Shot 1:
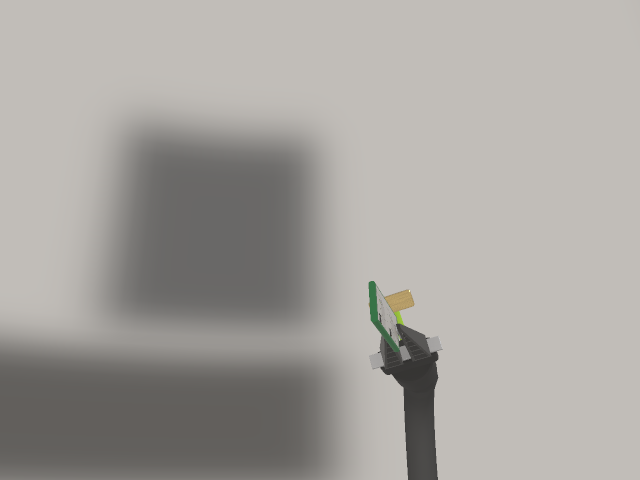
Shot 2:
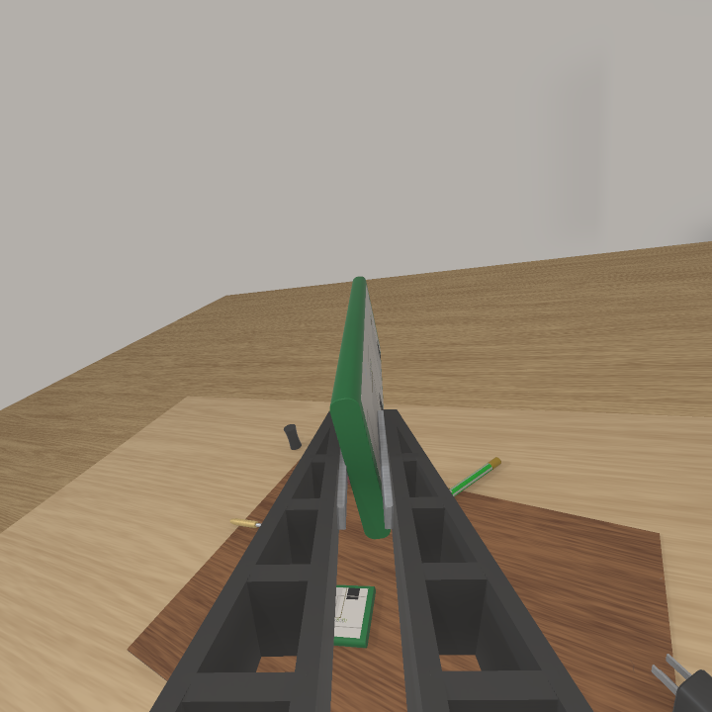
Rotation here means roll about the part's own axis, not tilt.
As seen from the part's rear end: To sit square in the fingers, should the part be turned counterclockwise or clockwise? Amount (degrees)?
clockwise, 11°

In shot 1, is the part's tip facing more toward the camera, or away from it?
toward
